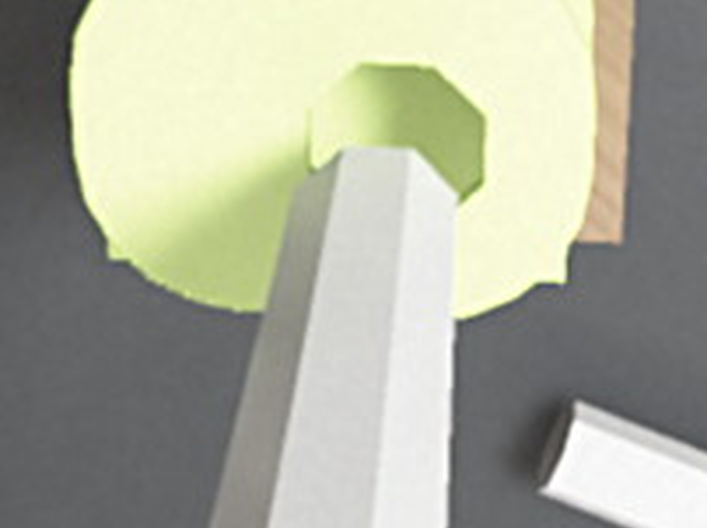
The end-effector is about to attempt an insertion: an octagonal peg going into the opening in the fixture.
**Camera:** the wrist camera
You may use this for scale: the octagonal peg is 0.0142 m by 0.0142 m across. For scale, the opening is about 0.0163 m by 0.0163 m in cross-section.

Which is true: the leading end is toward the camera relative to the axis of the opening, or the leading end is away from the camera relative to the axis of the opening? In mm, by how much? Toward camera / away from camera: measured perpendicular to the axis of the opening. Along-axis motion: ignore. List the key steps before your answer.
Leading end at (375, 221), opening at (396, 147)
Gap along the axis ≈ 6.9 mm
Pushed straight in, it lands at (383, 187)
Its miss has a component of 42.6 px away from the camera
Scale that way ≈ 10.01 px/mm
Offset = 42.6 / 10.01 = 4.3 mm
Answer: Away, 4.3 mm
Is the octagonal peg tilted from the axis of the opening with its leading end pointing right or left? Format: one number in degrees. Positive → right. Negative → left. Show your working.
Leading end at (375, 221)
30 mm back along its center line: (349, 408)
If it were straight, that would be at (329, 409)
The difference has a component of 18.8 px right
At about 14.09 px/mm, that's 18.8 / 14.09 = 1.3 mm
Its tail end leans asin(1.3 / 30) = 2° that way, so its leading end points left
Answer: -2
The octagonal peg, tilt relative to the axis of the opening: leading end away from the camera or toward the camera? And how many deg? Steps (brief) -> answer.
If it were straight, the octagonal peg would be seen about 27° from end-on
It's seen about 26° from end-on
Its tail end leans 27 - 26 = 1° toward the camera, so its leading end points away from the camera
Answer: Away, 1 degree
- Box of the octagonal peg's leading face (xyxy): [293, 145, 457, 295]
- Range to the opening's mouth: 15.7 cm
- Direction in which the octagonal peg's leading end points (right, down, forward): [0.04, -0.32, 0.95]
